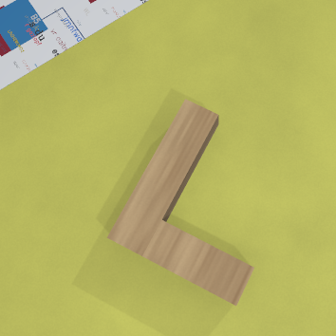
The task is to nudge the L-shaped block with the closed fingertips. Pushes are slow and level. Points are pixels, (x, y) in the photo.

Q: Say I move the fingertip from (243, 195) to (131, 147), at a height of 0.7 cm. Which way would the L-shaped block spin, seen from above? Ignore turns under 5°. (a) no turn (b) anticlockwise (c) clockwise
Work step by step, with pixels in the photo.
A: In the photo, it goes mostly left.
The center of mass is at (178, 208).
The push's line passes above the center of mass.
Pushing left, above the center of mass, turns it counterclockwise.
Answer: b
